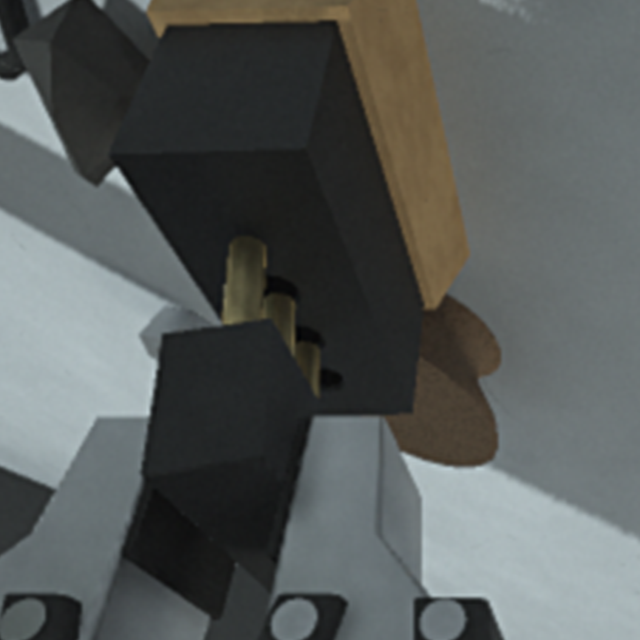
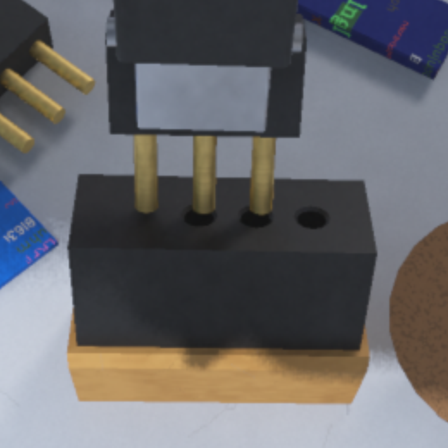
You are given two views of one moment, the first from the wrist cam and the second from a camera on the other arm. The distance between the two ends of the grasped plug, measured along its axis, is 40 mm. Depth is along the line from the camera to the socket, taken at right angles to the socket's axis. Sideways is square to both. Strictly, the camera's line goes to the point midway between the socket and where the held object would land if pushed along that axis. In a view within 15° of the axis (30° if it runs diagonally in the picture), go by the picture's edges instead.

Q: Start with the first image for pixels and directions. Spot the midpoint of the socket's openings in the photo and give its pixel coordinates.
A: (301, 339)
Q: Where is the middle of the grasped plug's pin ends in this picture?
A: (279, 303)
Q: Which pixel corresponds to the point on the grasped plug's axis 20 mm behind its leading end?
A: (273, 409)
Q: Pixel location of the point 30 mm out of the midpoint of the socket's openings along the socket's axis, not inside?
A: (268, 498)
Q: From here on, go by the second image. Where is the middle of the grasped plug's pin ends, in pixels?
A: (203, 207)
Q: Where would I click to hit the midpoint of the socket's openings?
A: (255, 216)
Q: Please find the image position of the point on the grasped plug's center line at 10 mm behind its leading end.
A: (204, 165)
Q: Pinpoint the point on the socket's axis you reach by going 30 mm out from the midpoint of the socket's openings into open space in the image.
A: (264, 93)
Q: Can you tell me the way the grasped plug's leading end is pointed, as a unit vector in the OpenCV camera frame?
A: [-0.04, 0.81, 0.59]
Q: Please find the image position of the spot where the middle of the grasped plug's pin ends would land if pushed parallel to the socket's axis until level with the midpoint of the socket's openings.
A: (203, 213)
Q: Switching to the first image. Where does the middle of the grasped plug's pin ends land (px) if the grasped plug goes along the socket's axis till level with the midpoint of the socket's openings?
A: (280, 296)
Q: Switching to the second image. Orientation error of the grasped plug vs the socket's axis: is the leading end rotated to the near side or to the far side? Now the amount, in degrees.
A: near side, 8 degrees
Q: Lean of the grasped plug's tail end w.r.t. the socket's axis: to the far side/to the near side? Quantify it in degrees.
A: far side, 8 degrees
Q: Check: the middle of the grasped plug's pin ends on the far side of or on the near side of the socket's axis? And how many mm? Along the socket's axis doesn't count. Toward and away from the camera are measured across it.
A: 0 mm
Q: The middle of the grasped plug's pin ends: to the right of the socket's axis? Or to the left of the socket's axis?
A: left
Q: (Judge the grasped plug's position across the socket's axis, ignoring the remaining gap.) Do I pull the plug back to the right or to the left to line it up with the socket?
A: right
